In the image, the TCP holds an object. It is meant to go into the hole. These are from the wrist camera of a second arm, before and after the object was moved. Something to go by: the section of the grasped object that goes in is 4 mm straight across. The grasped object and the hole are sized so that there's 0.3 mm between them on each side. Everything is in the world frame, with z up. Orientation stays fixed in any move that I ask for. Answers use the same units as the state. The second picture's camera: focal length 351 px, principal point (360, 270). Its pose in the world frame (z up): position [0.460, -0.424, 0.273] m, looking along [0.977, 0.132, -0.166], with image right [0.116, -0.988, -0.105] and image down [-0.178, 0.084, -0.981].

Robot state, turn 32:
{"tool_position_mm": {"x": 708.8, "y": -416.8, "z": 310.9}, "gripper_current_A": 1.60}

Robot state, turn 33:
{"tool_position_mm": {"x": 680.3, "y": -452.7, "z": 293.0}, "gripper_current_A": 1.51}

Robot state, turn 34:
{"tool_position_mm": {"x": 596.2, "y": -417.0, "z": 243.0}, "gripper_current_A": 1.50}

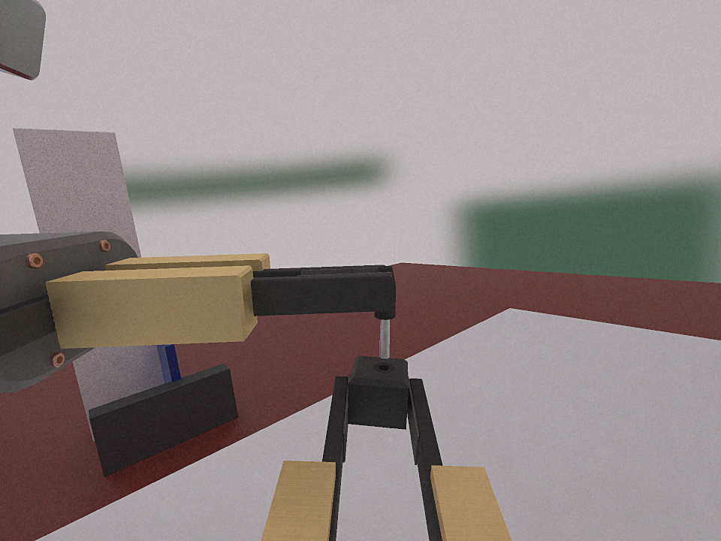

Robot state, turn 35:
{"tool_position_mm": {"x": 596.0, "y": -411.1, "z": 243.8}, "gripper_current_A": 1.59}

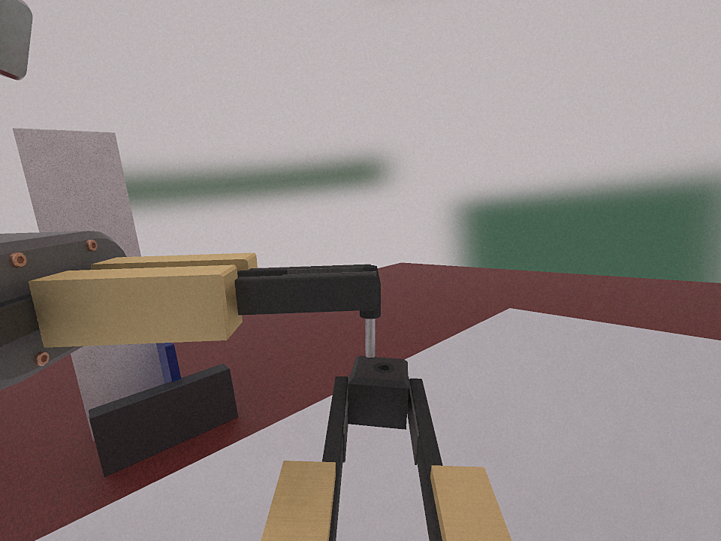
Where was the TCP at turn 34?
{"x": 596.2, "y": -417.0, "z": 243.0}
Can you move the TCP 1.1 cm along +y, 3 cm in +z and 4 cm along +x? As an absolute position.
{"x": 636.0, "y": -400.1, "z": 273.8}
